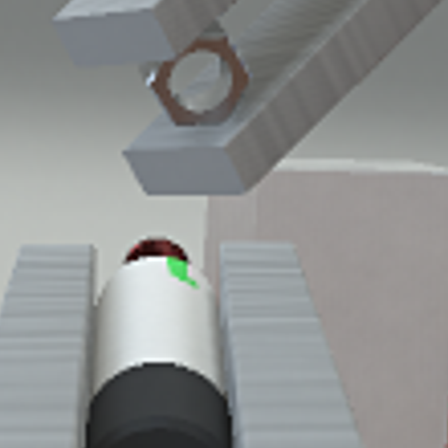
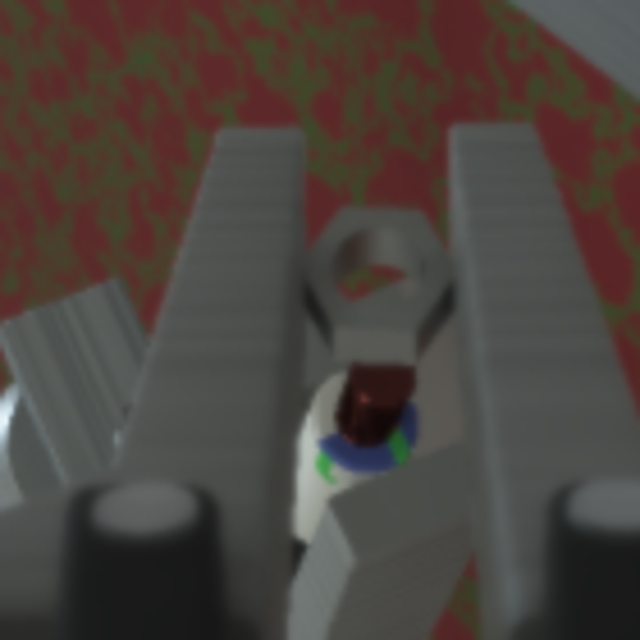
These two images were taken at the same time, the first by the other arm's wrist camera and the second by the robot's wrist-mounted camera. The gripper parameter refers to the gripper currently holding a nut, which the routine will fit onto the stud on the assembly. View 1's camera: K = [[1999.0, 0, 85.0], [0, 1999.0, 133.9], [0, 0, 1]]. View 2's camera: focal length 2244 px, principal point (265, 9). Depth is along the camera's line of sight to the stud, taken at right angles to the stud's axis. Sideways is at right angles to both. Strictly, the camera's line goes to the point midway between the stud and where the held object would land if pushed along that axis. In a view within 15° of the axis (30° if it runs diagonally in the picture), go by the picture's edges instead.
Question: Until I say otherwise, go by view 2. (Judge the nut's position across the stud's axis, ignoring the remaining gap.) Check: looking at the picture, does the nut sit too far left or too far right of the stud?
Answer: Too far left

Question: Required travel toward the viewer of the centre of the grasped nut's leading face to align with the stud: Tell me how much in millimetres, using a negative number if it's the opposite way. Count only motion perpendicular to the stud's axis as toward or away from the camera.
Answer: -9

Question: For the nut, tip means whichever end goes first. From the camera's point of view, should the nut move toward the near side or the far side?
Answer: Toward the far side.

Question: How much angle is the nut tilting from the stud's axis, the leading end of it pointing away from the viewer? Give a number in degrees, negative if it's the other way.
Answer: -3

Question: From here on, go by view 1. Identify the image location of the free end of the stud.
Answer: (157, 269)

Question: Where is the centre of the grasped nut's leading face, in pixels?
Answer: (200, 81)

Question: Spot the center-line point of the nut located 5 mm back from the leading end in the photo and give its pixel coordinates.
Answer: (190, 66)

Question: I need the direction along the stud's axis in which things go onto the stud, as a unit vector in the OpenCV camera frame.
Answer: [-0.03, 0.25, -0.97]

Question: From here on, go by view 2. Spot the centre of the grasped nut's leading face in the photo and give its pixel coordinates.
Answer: (378, 304)

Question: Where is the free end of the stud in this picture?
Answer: (384, 374)

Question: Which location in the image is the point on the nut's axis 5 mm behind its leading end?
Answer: (378, 268)

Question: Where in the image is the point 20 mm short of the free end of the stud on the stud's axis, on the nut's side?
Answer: (422, 283)

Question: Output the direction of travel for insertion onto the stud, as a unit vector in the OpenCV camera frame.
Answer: [-0.10, 0.50, 0.86]

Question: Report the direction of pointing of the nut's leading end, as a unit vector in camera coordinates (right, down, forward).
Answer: [0.05, 0.60, 0.80]

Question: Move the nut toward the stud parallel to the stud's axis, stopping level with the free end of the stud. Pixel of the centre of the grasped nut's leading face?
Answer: (318, 460)

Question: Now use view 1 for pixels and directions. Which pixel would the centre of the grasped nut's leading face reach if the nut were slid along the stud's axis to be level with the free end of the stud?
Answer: (210, 172)
